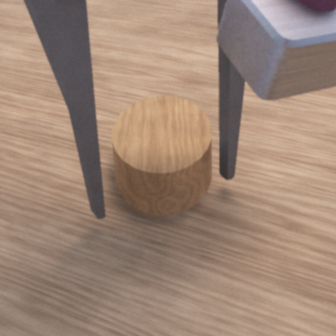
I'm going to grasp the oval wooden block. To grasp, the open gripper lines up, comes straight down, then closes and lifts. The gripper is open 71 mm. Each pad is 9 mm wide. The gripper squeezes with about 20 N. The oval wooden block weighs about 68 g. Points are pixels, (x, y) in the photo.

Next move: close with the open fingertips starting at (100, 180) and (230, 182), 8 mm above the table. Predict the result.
It's held firmly, and lifts cleanly.
